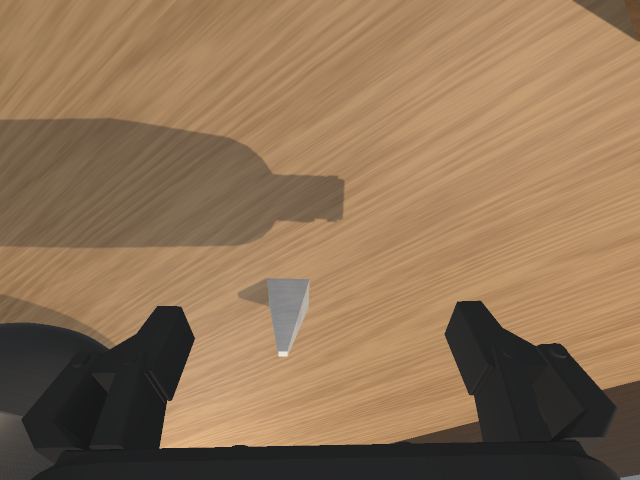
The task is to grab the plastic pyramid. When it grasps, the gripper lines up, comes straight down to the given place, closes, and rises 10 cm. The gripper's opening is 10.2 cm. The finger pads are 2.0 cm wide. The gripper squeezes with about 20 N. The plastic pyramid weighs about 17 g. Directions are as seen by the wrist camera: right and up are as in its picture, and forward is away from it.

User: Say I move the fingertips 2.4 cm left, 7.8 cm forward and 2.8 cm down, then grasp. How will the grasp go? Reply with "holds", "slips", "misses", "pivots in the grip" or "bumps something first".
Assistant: holds
